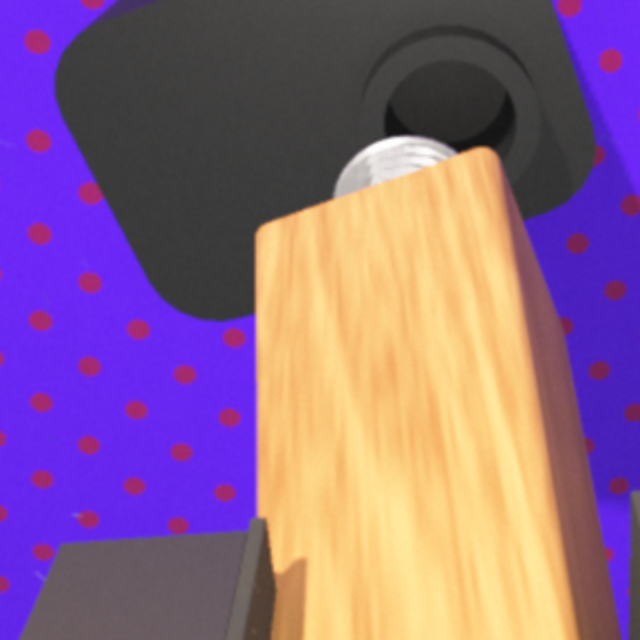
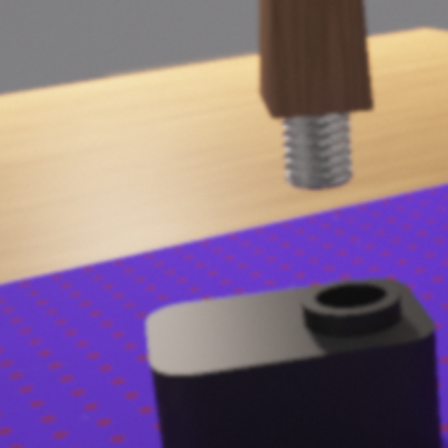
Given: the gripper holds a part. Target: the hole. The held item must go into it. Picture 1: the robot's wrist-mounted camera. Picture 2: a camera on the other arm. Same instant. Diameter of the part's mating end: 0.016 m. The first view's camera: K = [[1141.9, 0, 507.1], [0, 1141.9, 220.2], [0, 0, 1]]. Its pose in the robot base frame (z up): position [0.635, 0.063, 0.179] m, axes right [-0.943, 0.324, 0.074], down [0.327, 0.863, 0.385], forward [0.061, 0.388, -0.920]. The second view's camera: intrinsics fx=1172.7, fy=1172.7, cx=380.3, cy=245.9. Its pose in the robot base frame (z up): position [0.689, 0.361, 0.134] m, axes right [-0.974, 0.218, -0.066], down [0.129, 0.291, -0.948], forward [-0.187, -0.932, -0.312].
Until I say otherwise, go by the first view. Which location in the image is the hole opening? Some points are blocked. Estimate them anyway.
(450, 124)
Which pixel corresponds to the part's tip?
(407, 202)
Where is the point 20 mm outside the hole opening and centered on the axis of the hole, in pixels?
(455, 179)
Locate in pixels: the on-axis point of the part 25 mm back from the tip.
(420, 330)
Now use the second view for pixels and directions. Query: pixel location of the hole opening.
(350, 295)
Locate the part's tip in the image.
(319, 179)
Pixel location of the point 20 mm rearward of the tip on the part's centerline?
(314, 93)
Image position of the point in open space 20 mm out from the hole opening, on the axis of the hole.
(344, 214)
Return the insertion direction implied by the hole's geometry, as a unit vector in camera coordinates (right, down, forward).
[0.07, 0.95, 0.31]
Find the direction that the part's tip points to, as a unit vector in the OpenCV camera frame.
[0.02, 0.92, 0.39]
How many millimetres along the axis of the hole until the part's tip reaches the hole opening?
28.3 mm
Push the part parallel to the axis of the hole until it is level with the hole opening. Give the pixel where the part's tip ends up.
(328, 295)
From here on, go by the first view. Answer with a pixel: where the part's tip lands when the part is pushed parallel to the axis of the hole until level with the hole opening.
(408, 120)
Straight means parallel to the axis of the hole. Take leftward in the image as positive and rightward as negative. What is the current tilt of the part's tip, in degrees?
3°
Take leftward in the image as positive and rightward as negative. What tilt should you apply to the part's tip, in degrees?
-3°
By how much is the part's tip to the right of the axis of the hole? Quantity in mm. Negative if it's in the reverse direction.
-5.3
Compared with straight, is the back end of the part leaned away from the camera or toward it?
Away from the camera
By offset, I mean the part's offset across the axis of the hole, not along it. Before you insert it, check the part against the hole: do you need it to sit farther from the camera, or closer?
Farther
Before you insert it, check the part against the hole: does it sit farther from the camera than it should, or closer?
Closer
